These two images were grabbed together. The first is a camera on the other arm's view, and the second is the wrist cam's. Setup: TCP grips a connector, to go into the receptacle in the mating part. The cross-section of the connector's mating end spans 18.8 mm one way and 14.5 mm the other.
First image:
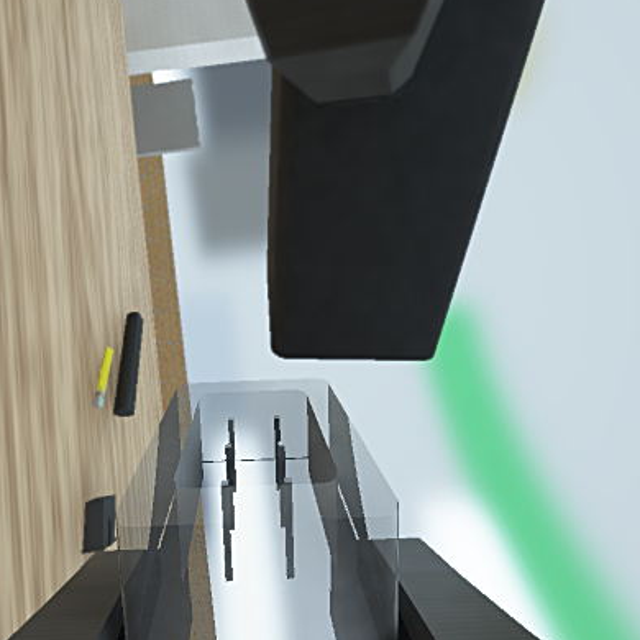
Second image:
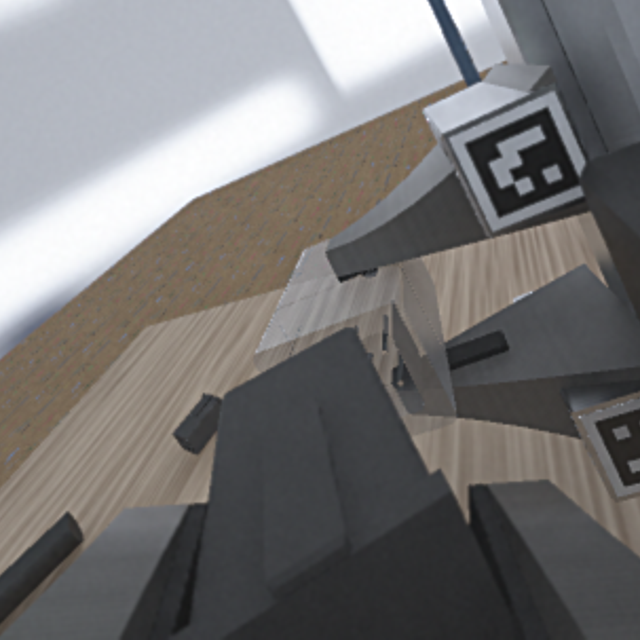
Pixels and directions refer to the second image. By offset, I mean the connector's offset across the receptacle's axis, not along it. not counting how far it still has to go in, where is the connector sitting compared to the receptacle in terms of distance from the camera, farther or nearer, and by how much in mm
nearer, 7.5 mm
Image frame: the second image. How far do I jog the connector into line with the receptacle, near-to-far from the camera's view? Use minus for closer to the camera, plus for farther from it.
+7.5 mm
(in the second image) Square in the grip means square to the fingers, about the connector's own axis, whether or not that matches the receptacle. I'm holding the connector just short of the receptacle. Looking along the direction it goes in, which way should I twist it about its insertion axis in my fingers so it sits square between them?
Clockwise
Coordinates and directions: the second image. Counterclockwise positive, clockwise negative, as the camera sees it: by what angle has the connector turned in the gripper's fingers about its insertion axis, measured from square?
22°
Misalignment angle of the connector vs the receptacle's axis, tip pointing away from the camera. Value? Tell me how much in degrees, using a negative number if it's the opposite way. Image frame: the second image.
14
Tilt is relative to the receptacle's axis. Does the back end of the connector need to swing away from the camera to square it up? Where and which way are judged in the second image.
Yes
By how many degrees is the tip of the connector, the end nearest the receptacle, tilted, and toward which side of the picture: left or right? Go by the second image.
16° to the left
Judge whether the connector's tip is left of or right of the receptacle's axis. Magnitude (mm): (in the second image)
Left, 5.4 mm
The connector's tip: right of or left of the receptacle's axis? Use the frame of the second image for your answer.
Left
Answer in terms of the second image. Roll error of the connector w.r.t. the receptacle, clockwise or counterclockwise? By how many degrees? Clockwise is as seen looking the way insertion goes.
Clockwise, 2°
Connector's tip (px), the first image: (333, 306)
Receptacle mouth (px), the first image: (254, 426)
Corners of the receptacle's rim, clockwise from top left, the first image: (200, 393), (304, 389), (342, 482), (170, 489)
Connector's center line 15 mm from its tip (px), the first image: (351, 164)
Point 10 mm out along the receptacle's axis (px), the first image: (251, 342)
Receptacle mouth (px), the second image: (352, 388)
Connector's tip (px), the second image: (310, 407)
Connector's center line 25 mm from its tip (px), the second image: (351, 614)
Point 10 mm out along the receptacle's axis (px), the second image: (345, 441)
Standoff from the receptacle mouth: 13.7 mm
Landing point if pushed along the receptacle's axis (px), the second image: (327, 339)
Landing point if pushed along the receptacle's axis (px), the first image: (334, 423)
